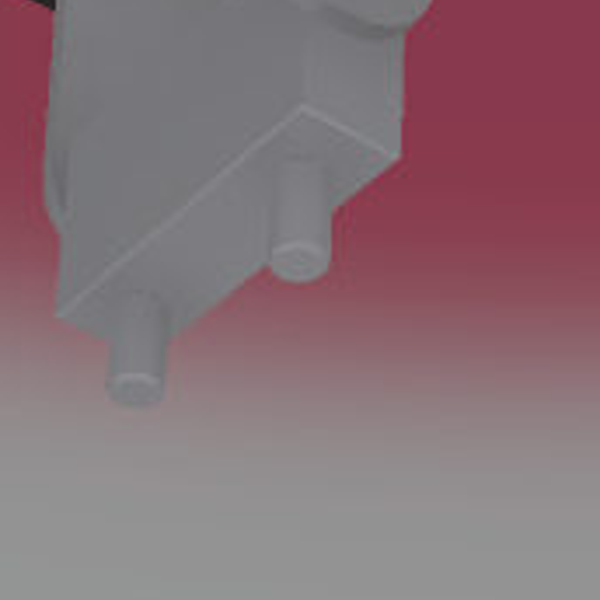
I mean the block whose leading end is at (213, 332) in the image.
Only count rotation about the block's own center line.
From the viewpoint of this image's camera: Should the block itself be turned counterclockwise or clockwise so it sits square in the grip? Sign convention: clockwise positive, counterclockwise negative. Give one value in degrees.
-6
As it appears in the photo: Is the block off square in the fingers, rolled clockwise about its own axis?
Yes
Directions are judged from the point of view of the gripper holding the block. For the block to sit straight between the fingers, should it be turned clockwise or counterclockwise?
Clockwise
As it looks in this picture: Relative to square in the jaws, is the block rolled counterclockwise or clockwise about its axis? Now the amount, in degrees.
6 deg clockwise
